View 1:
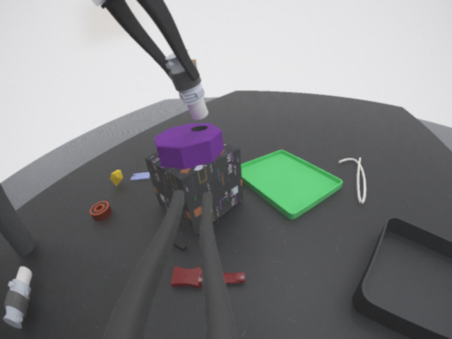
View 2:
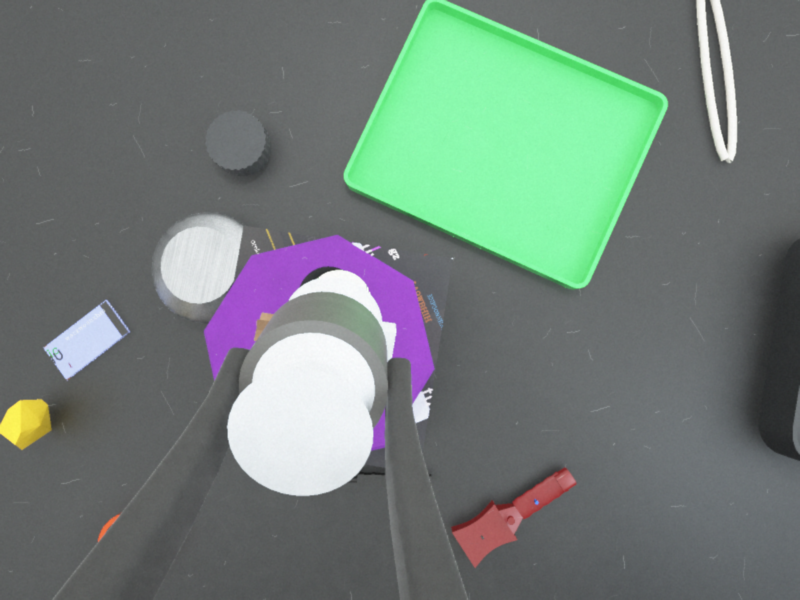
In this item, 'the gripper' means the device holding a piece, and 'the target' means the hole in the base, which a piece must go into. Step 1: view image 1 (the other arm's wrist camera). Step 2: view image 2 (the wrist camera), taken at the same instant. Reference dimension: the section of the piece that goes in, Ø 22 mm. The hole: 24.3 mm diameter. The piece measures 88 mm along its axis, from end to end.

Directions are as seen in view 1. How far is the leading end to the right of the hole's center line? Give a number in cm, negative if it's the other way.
0.38
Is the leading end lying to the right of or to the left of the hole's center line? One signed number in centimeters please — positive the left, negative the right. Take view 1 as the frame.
-0.38
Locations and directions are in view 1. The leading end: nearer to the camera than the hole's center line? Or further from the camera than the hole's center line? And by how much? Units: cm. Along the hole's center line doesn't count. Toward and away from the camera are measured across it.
0.71 cm nearer
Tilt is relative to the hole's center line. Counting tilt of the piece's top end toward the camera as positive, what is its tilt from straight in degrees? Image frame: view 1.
17°
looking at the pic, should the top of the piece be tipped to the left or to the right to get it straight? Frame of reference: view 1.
right
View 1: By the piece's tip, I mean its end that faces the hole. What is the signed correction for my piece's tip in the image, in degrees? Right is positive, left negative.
-12°
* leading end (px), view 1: (200, 115)
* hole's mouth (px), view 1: (199, 128)
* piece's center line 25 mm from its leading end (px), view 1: (194, 99)
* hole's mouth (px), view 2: (328, 296)
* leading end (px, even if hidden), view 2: (340, 299)
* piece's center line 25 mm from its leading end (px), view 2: (333, 323)
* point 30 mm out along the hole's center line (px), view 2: (313, 290)
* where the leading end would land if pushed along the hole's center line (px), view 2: (347, 302)
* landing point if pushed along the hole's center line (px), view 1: (202, 129)
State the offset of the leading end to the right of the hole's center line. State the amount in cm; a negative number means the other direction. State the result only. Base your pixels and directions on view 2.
0.77
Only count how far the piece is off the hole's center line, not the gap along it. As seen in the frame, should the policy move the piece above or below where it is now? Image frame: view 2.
Above
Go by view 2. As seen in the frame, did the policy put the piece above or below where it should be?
Below
